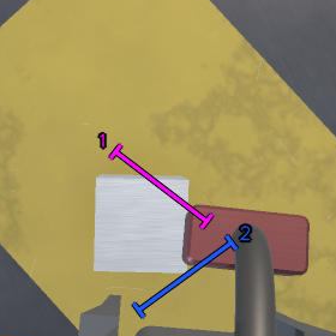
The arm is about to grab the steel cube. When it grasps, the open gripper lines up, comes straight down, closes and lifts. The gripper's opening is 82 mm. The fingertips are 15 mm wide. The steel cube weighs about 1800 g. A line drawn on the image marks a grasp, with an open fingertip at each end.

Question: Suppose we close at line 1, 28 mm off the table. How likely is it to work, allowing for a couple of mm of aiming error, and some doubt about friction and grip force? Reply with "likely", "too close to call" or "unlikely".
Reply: unlikely
